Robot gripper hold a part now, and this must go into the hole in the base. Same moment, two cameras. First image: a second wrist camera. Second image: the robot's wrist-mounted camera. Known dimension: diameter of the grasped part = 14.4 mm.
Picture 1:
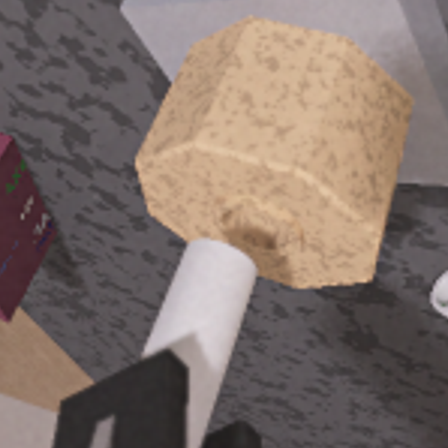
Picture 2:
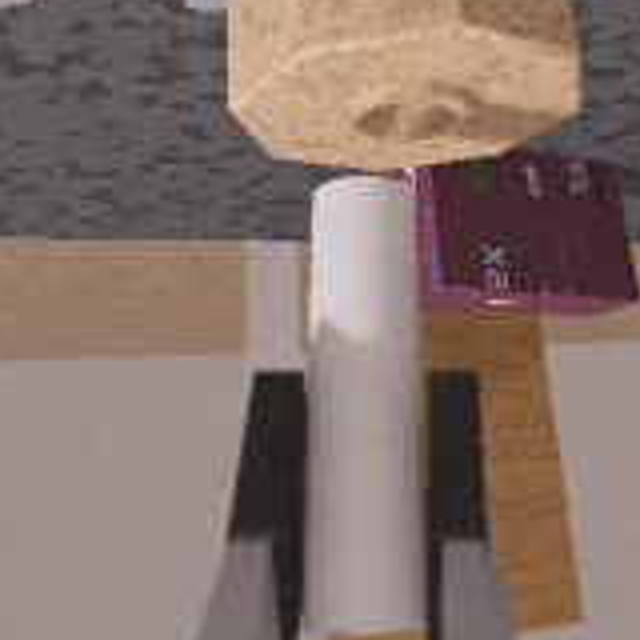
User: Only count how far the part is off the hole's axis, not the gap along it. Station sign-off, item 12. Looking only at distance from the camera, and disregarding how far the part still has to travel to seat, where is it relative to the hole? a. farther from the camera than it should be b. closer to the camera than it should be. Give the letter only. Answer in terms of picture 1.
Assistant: b
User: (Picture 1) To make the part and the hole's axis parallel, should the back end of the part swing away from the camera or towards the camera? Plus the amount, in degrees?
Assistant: Away, 5°
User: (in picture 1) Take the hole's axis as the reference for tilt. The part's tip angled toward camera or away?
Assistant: away
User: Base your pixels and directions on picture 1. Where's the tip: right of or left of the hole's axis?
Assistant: Left
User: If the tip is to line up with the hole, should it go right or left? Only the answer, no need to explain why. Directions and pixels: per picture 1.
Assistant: Right
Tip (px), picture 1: [221, 261]
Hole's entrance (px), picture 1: [254, 230]
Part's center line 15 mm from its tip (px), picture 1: [194, 334]
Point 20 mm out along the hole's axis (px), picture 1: [221, 322]
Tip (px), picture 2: [364, 196]
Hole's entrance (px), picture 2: [405, 120]
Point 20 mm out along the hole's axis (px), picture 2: [417, 257]
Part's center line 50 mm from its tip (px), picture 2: [365, 624]
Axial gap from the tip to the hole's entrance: 11.2 mm
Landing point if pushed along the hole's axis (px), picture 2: [359, 121]
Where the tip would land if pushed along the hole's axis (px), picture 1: [240, 211]
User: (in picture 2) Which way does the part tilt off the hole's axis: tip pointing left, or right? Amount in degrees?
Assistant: Right, 3°
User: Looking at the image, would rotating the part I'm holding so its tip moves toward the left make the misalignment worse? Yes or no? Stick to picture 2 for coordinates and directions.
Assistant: No
